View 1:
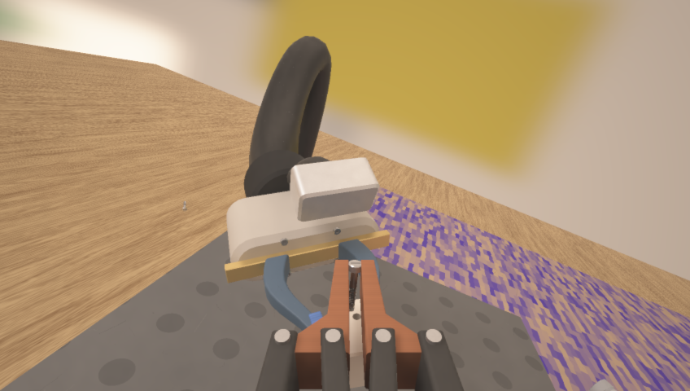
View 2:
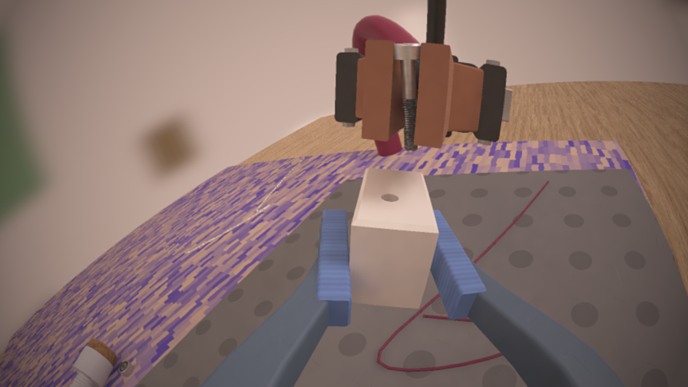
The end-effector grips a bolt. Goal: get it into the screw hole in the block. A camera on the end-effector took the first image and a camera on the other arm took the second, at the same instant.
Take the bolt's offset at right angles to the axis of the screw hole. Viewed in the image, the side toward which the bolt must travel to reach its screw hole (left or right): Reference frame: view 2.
Left
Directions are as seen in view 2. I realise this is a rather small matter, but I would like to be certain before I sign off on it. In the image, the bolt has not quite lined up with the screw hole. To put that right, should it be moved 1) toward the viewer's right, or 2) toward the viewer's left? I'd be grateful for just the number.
2
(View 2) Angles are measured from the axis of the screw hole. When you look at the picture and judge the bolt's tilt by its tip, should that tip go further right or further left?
The tip should go further left.
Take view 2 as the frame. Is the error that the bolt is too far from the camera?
Yes
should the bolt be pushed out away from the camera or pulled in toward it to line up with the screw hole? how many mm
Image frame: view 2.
pulled in toward the camera, 4.7 mm
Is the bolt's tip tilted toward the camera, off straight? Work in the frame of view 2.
No.
